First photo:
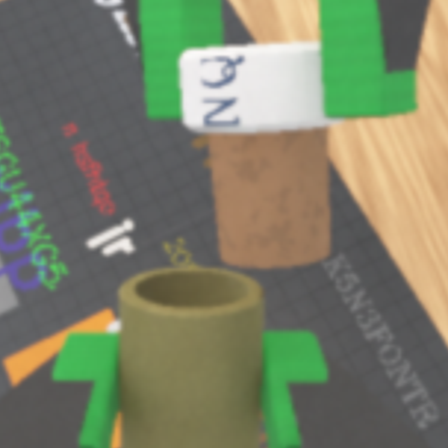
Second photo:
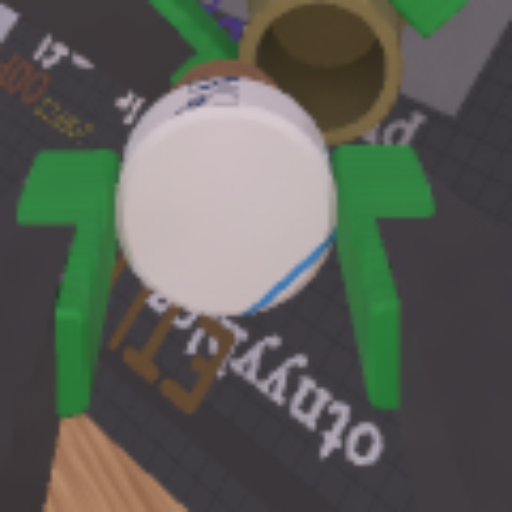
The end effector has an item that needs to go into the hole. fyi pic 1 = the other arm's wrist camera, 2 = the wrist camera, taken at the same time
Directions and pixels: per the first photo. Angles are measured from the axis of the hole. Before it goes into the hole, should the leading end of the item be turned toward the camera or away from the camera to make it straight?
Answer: away

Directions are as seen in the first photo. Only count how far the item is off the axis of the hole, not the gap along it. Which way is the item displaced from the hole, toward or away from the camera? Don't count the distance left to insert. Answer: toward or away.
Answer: toward

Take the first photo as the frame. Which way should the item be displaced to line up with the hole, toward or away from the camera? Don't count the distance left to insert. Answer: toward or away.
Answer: away

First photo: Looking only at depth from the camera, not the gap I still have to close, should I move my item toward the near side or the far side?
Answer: Toward the far side.

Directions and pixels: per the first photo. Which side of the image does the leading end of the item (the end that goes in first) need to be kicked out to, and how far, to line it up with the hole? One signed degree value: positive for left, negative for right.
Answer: 5°

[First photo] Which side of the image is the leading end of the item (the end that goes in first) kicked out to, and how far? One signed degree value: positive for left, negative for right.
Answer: -5°

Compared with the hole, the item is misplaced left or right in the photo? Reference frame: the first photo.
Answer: Right

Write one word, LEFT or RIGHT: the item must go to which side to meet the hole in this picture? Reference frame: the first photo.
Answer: LEFT
